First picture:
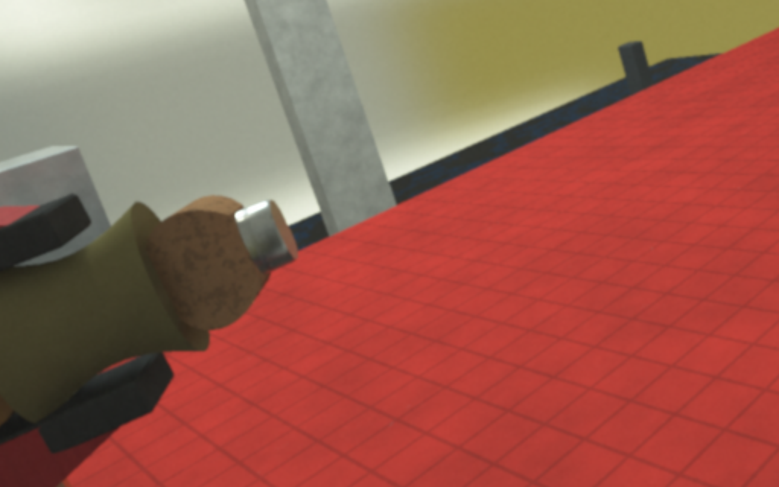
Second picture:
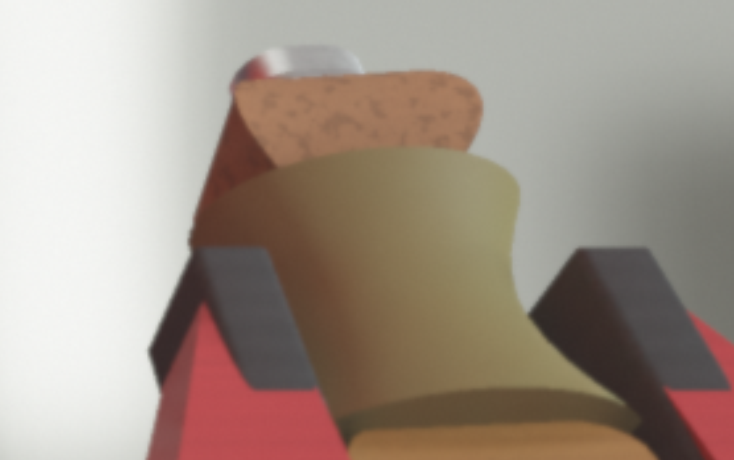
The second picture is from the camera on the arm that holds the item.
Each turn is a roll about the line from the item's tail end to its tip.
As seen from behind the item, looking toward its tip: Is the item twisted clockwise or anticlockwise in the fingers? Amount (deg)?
Anticlockwise, 4.7°
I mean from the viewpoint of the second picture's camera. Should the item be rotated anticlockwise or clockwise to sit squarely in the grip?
Clockwise
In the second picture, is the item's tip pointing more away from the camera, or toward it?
Away
